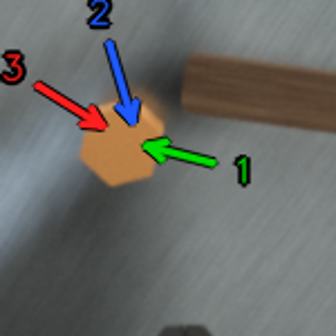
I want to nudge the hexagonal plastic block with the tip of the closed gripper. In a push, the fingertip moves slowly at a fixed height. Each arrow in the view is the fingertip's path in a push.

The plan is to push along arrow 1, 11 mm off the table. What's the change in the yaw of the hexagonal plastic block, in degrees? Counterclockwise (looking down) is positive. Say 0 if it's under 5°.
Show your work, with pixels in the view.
The push goes from (213, 163) to (147, 146).
In the view, it goes mostly left.
The center of mass is at (123, 140).
The push's line passes through the center of mass.
Pushing left, through the center of mass, slides it with almost no turn.
Answer: 0
